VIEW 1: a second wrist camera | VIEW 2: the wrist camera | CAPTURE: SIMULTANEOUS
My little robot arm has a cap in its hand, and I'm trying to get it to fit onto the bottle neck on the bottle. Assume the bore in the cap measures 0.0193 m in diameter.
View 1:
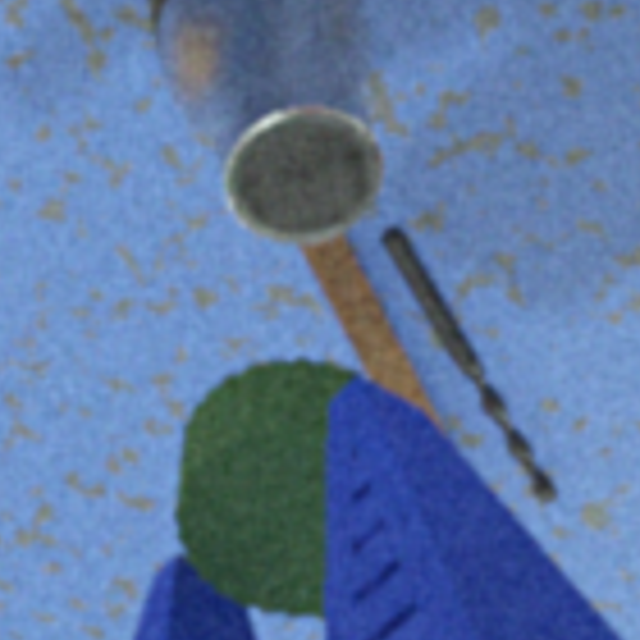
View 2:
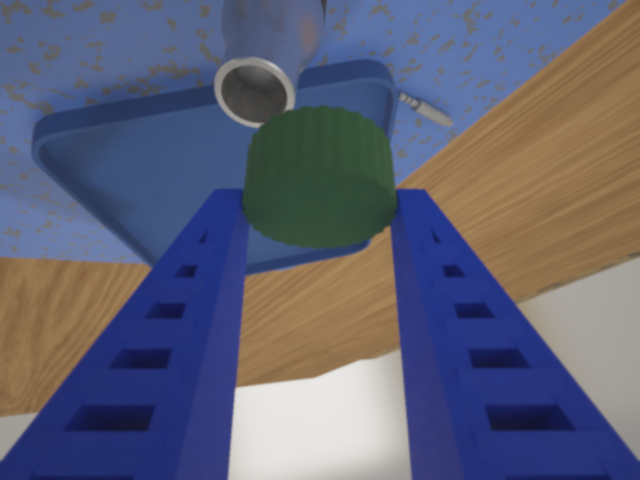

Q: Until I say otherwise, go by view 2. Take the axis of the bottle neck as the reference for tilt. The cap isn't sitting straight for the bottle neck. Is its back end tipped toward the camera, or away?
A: Away
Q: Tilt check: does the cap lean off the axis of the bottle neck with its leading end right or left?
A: left
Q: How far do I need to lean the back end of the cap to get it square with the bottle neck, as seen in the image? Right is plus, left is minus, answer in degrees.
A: -5°
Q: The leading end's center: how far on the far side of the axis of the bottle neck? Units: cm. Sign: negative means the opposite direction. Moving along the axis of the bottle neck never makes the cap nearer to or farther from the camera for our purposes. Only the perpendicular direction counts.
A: -0.97
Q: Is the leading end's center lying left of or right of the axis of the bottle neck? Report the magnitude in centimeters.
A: right, 1.42 cm
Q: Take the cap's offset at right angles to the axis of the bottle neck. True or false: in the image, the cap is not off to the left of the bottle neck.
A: True
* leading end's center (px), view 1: [298, 453]
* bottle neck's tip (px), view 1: [305, 179]
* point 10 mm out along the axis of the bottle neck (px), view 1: [320, 229]
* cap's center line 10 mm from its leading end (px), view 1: [298, 518]
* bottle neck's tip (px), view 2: [254, 96]
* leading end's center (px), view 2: [319, 158]
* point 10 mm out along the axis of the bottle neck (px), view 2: [246, 125]
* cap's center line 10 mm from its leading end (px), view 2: [319, 209]
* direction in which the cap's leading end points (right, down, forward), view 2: [0.00, -0.88, 0.47]
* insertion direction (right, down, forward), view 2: [0.06, -0.80, 0.59]
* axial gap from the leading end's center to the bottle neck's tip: 2.57 cm
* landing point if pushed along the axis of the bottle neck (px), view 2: [327, 71]
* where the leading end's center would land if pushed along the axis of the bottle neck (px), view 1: [262, 305]
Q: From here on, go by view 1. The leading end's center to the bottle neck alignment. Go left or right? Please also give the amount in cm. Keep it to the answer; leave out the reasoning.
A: right, 0.82 cm
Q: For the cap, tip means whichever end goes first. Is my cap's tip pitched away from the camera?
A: Yes.
